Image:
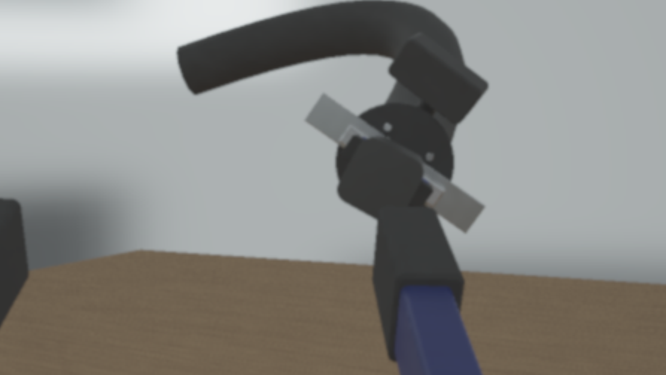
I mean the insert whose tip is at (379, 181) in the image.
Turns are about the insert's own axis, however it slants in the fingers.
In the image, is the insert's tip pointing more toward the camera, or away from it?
toward
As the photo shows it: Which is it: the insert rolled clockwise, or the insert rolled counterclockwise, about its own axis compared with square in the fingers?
counterclockwise
